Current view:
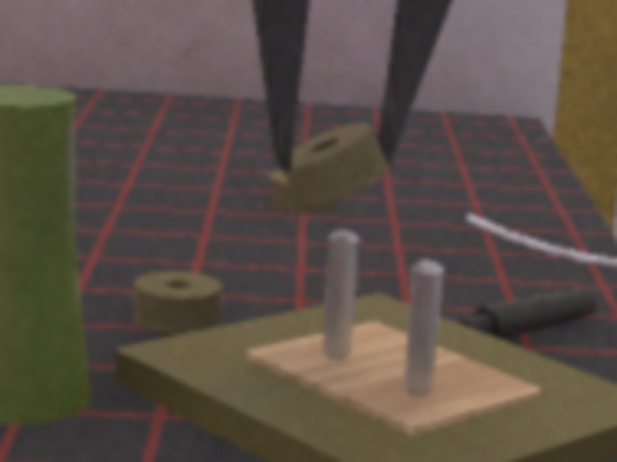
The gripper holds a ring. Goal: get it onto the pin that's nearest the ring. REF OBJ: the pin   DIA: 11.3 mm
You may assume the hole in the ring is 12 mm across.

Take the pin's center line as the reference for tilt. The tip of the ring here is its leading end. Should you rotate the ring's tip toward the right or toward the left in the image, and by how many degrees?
Toward the left, 26.9°
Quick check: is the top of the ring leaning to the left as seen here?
Yes.
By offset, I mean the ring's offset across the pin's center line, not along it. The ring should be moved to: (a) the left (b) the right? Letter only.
b
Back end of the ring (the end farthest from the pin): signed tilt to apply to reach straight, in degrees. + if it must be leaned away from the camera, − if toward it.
3.2°
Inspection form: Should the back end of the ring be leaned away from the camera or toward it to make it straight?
The back end should be leaned 3.2° away from the camera.
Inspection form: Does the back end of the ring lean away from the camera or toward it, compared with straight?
The back end leans 3.2° toward the camera.
